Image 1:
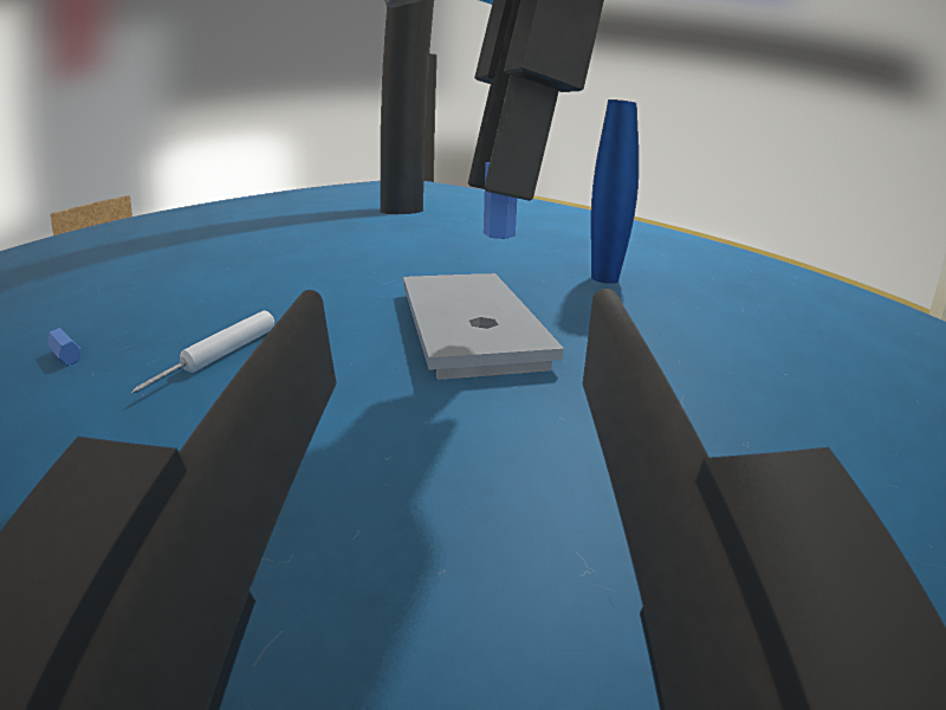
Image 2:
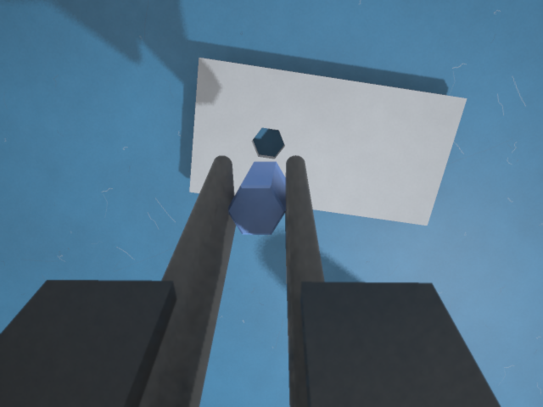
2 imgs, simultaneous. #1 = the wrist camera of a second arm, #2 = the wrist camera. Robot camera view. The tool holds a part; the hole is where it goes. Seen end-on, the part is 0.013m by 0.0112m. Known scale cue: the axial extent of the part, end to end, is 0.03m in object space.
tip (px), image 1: (499, 235)
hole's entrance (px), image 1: (483, 322)
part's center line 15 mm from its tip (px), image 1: (500, 198)
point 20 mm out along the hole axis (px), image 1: (485, 277)
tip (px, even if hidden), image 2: (265, 180)
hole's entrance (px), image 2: (268, 143)
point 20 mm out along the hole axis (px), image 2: (266, 152)
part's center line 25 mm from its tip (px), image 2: (257, 205)
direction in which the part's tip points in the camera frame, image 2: [0.05, -0.29, 0.95]
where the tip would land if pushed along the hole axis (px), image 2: (268, 156)
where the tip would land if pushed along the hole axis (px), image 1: (494, 321)
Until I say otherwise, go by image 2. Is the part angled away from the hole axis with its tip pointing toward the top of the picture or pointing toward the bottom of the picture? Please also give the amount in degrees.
down, 1°
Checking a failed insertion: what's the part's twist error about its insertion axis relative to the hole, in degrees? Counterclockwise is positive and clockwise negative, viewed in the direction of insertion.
8°
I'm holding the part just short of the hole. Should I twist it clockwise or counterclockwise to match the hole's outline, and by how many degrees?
Clockwise, 8 degrees.
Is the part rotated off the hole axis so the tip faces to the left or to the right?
right
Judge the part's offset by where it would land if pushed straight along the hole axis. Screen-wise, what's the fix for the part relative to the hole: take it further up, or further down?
Take it further up on the screen.
